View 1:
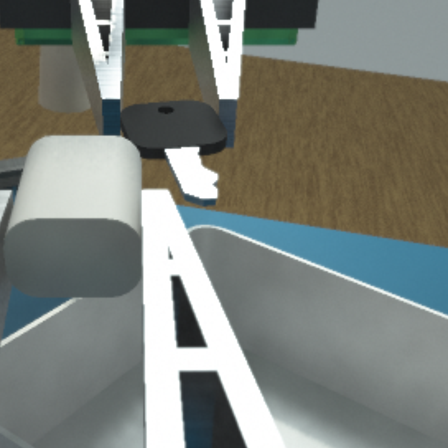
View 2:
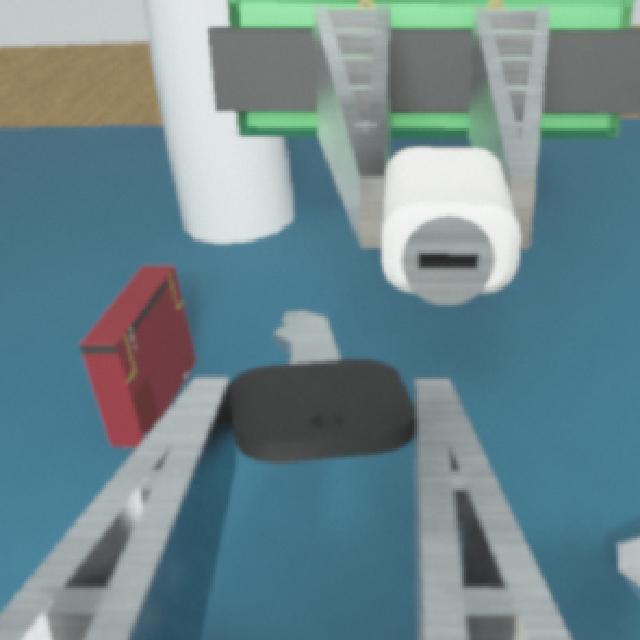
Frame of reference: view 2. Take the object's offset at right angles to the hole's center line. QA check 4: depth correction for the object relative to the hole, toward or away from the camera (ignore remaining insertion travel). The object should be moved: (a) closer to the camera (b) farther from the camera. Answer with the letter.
a

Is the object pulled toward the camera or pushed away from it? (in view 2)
pushed

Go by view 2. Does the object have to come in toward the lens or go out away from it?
in

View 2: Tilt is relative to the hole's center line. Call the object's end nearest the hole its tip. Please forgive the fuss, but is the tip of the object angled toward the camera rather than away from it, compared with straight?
No

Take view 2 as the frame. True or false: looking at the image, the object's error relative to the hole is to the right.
False

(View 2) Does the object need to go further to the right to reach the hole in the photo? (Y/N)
Y

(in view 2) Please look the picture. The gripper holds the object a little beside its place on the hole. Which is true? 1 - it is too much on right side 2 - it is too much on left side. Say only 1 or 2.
2

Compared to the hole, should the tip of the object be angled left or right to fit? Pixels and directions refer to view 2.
Right.

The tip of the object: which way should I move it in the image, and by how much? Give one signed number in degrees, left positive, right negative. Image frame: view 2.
-11°

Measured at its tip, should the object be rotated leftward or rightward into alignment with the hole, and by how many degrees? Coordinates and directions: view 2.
Rightward, 11°
